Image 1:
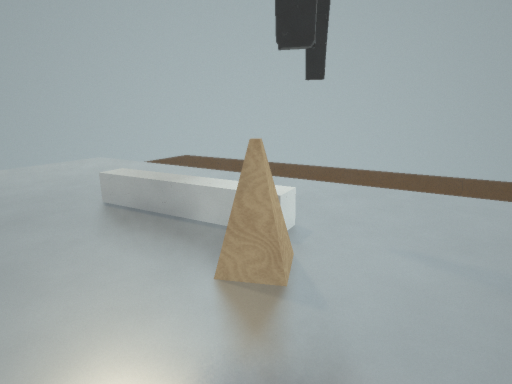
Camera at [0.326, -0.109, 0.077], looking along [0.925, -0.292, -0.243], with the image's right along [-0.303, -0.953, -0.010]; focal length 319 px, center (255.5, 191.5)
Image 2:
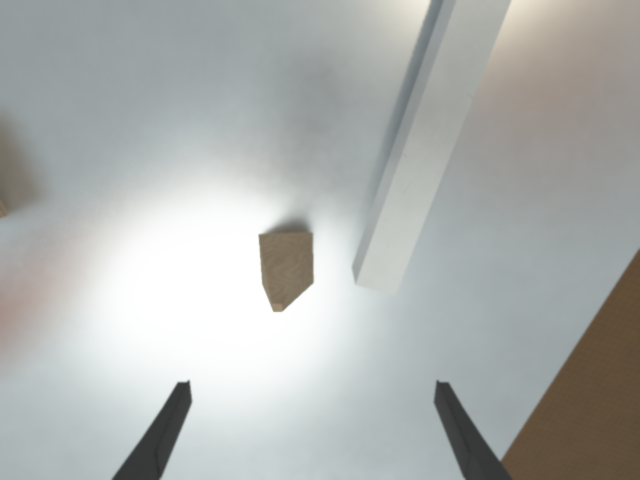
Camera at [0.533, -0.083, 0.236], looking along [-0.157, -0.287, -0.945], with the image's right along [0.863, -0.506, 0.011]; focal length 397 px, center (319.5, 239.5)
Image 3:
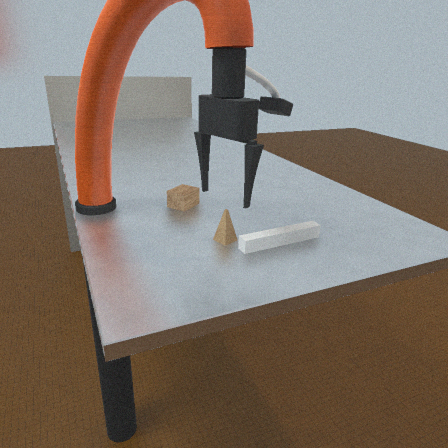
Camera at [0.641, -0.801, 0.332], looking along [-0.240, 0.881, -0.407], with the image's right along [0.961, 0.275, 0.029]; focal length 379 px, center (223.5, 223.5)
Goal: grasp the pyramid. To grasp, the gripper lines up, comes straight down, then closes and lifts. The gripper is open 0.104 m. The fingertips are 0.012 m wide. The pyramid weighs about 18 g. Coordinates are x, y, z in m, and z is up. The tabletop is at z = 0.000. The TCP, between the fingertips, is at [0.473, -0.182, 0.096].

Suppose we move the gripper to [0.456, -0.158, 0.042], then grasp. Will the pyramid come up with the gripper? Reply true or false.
true
